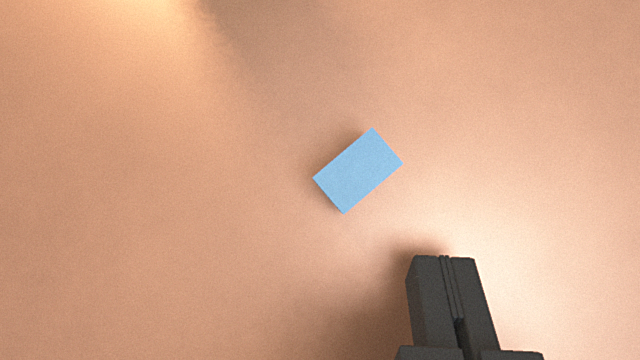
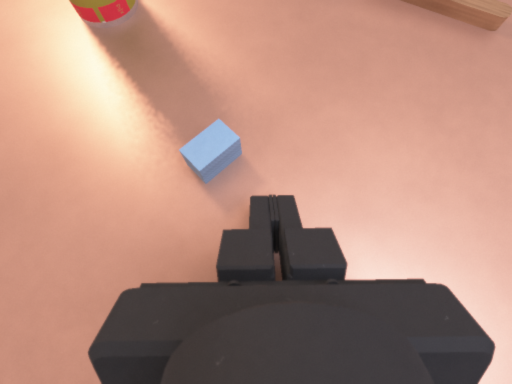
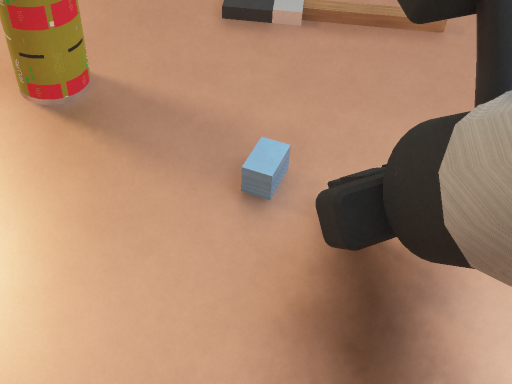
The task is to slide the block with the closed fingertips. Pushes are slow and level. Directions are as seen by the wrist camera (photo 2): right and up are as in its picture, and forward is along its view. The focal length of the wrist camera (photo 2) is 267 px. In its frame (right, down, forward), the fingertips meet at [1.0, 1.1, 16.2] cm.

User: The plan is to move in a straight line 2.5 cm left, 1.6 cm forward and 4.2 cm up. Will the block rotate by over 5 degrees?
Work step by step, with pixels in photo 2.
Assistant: The push goes from [272, 210] to [232, 145].
In photo 2, it goes mostly up.
The center of mass is at [212, 151].
The push's line passes right of the center of mass.
Pushing up, right of the center of mass, turns it counterclockwise.
Answer: Yes.

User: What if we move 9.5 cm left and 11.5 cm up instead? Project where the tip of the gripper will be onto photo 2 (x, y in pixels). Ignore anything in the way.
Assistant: [115, 20]

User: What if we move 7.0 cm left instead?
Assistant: [156, 210]

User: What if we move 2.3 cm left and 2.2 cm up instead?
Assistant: [233, 173]

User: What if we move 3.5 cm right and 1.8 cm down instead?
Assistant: [329, 239]

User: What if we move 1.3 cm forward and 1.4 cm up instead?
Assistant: [270, 187]
